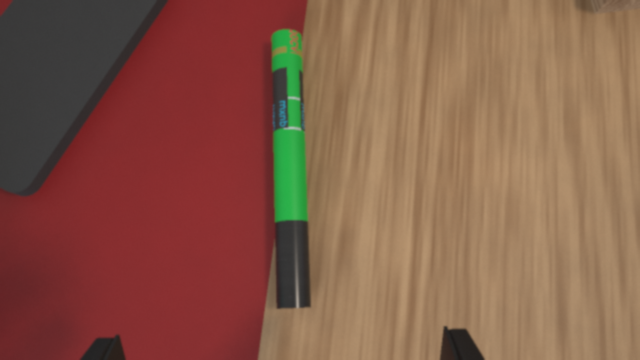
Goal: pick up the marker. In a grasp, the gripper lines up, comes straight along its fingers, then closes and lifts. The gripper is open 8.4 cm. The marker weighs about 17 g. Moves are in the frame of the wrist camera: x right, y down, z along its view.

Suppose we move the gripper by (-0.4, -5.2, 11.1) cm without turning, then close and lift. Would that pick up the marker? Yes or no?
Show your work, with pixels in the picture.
Open fingertips: (206, 167) and (376, 163)
Their height above the table: 1.0 cm
Way in: clear.
The fingers overlap it by 1.3 cm from their tips.
Width at the pads: 1.5 cm
Once gripped, the pads press on it head-on.
Weight: about 17 g
Center of mass: (289, 163)
The pads can hold that.
Answer: Yes

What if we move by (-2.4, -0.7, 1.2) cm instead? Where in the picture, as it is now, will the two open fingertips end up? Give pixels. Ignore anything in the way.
(56, 315) and (346, 308)
